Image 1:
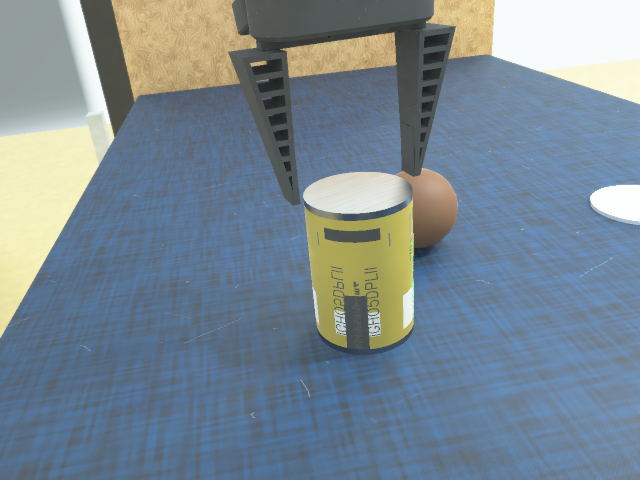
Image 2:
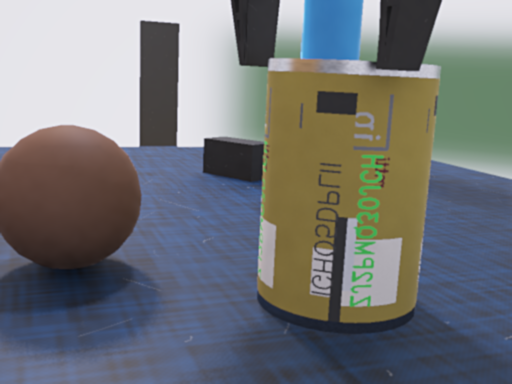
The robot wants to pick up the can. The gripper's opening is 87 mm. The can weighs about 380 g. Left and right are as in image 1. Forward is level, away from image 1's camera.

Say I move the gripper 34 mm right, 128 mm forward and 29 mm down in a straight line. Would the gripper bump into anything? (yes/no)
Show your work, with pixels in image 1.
Path of the gripper's tip: [353, 186] to [384, 161]
Height above the table: 107 mm to 78 mm
After 9 mm, a finger hits the can at [303, 194].
Answer: yes
